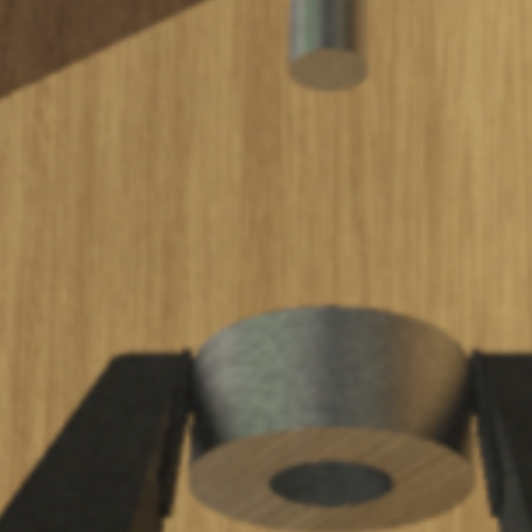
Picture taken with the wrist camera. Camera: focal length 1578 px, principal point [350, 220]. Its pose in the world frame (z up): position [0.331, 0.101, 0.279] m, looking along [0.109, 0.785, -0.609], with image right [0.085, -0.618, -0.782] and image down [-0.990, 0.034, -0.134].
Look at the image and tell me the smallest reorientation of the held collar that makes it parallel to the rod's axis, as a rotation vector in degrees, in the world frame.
[0, -2, -3]
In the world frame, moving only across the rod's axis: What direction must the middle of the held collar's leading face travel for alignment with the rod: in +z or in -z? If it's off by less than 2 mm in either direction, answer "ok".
+z
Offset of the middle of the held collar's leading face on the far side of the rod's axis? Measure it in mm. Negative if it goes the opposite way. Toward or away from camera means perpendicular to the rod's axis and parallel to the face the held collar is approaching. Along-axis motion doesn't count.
6.7
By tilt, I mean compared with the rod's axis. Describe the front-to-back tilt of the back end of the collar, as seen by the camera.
Leaning toward the camera
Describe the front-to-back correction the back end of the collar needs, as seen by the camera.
Leaning away from the camera
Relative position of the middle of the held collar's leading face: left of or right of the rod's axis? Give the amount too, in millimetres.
0.3 mm right
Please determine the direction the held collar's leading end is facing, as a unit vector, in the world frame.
[0.91, 0.38, -0.19]
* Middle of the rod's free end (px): [328, 70]
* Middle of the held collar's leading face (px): [331, 368]
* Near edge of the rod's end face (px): [328, 48]
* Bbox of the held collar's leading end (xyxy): [193, 304, 469, 423]
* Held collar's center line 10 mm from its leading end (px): [331, 474]
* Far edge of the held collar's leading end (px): [331, 423]
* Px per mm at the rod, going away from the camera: 5.8
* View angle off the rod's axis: 57.9 degrees
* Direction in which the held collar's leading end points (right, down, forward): [0.00, -0.86, 0.51]
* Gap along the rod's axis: 26.6 mm
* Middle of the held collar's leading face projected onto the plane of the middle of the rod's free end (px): [332, 108]
